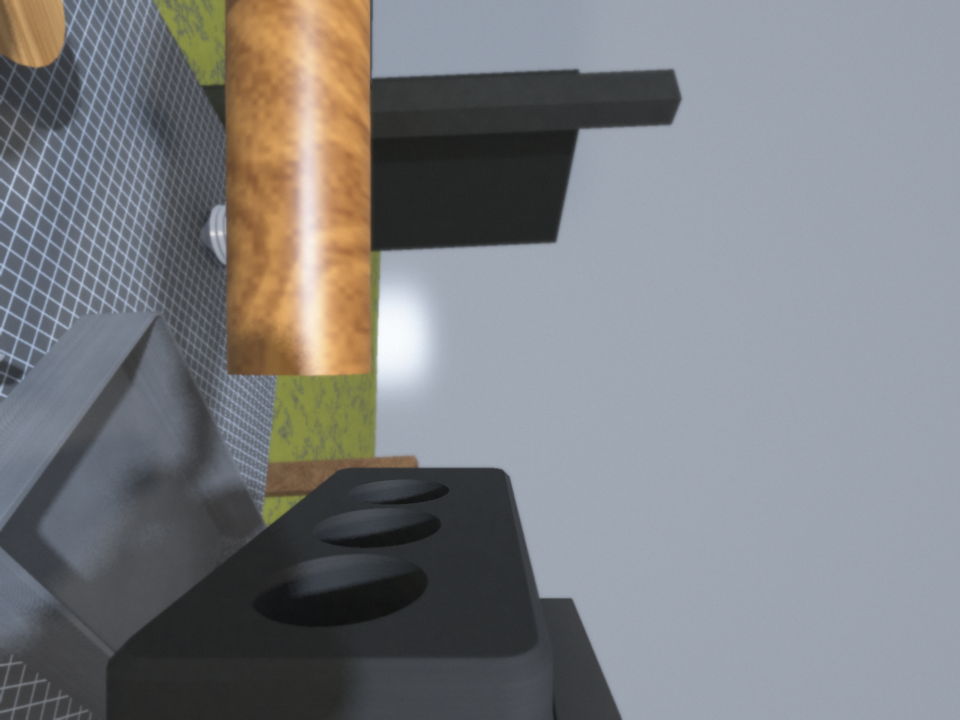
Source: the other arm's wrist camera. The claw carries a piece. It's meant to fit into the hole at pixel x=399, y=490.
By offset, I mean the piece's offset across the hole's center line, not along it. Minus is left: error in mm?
-13.1 mm
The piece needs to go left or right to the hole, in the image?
Right
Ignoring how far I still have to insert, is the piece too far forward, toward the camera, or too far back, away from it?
It's too far forward.
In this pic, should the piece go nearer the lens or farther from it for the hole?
Farther
